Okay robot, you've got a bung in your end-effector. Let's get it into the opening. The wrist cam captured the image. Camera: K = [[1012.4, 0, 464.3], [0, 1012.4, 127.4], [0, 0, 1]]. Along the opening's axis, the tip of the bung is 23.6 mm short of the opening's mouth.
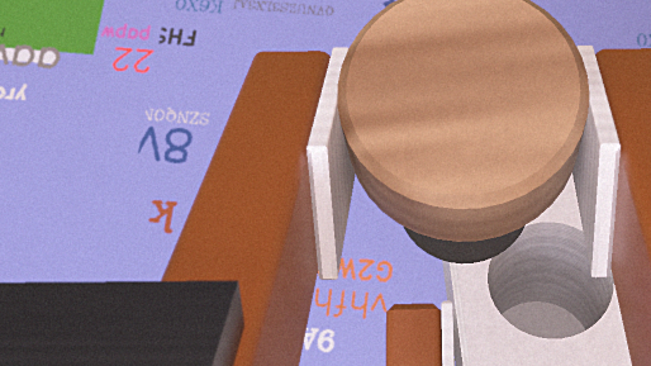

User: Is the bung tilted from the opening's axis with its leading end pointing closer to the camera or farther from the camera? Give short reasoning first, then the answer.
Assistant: Leading end at (464, 199)
30 mm back along its center line: (463, 91)
If it were straight, that would be at (462, 55)
The difference has a component of 33.7 px closer to the camera
At about 8.33 px/mm, that's 33.7 / 8.33 = 4.0 mm
Its tail end leans asin(4.0 / 30) = 8° that way, so its leading end points farther from the camera
Answer: farther
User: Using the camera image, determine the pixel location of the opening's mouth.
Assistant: (550, 278)
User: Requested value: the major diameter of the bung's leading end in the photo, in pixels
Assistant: 133 px
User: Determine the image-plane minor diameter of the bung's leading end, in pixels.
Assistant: 124 px
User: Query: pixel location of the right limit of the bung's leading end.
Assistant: (530, 205)
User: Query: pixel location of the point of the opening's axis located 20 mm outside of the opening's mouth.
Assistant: (561, 214)
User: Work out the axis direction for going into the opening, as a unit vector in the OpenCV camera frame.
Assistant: [0.00, 0.54, 0.84]
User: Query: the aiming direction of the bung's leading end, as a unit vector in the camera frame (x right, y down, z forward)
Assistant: [0.00, 0.42, 0.91]
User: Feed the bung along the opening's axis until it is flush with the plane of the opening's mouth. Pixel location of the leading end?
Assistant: (464, 277)
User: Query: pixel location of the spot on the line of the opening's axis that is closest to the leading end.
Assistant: (563, 200)
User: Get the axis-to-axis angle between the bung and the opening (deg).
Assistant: 8°
